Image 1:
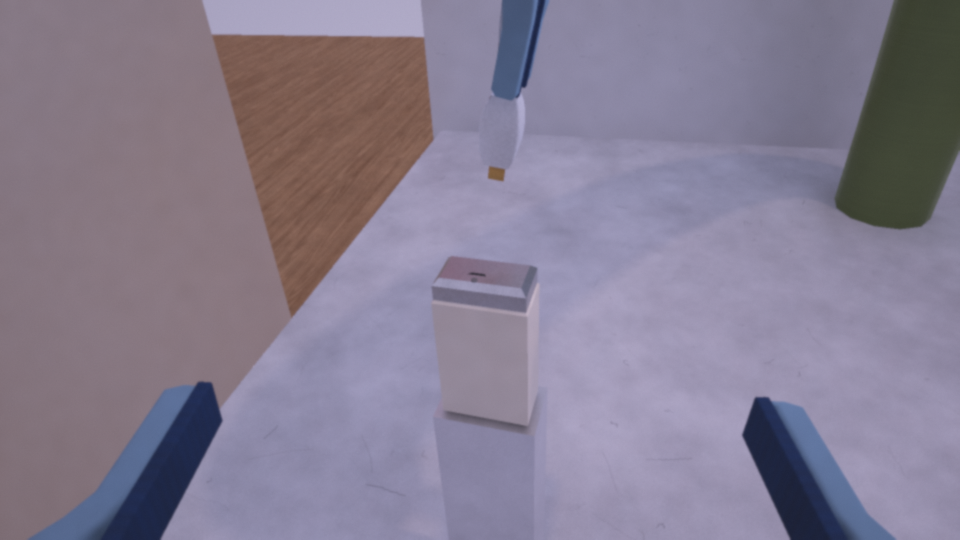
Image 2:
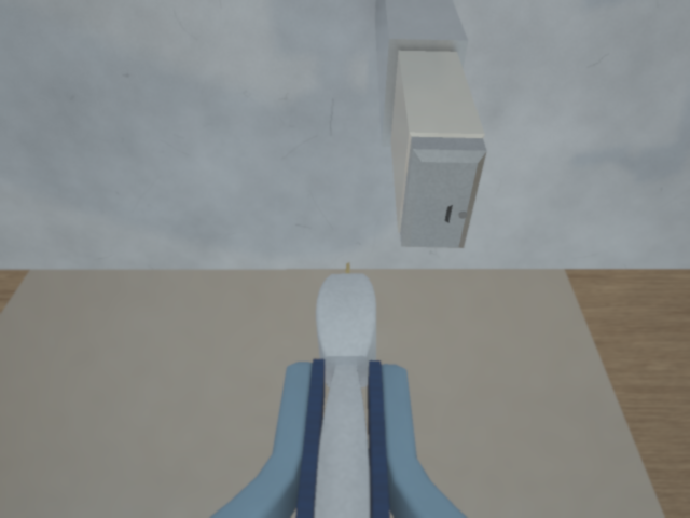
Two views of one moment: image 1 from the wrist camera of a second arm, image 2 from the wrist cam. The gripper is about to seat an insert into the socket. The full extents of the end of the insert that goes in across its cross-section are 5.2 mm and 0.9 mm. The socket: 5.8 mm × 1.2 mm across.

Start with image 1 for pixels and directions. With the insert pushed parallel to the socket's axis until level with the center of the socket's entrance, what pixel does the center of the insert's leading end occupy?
(497, 235)
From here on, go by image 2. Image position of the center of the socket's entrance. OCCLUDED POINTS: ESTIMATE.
(448, 214)
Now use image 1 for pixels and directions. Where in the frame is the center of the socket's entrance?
(477, 274)
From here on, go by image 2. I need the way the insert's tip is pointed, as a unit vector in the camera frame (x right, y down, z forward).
[0.02, -0.58, 0.81]
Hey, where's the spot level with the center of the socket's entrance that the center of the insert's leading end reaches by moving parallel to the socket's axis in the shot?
(349, 211)
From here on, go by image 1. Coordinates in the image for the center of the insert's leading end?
(495, 179)
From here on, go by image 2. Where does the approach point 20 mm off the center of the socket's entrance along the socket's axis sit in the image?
(460, 273)
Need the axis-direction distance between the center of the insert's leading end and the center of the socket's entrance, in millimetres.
20.3
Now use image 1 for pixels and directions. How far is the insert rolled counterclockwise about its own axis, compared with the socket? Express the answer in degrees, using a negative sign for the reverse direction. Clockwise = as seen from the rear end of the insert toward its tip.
3
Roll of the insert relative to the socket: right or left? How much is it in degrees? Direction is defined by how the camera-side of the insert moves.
3° right
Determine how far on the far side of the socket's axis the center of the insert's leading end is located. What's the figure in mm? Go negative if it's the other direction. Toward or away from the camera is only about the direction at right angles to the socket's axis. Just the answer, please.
22.6
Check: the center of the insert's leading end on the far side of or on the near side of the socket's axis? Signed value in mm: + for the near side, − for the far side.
-22.6
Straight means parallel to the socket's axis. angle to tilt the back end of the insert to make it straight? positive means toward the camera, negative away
-3°
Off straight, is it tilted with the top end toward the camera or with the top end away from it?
Top toward
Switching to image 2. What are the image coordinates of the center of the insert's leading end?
(348, 271)
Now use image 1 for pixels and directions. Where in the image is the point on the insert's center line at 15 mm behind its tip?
(501, 135)
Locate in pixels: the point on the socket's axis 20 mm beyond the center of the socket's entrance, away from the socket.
(474, 216)
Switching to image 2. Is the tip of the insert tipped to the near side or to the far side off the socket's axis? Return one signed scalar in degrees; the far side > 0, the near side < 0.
8
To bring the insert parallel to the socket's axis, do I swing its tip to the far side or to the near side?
near side
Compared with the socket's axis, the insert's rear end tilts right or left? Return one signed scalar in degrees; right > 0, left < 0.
1
